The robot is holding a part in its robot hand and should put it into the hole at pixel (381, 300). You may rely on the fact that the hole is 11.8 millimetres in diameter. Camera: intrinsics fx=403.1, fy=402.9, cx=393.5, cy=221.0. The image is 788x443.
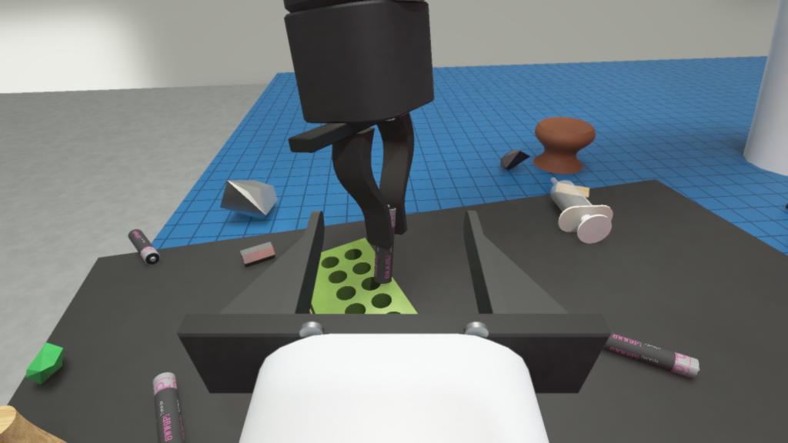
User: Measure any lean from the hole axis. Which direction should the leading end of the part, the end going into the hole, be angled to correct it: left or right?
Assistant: right

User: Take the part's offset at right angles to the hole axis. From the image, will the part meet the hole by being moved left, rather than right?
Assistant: Yes

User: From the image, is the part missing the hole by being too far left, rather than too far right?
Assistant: No

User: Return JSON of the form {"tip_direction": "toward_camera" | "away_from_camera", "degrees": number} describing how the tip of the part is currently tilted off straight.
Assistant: {"tip_direction": "toward_camera", "degrees": 21.7}

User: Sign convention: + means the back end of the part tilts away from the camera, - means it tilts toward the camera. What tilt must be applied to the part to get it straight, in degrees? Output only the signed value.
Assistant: -21.7

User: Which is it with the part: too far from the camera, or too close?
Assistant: Too far from the camera, 12.9 mm.

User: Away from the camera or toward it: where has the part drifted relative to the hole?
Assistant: Away from it

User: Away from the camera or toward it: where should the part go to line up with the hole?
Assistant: Toward it
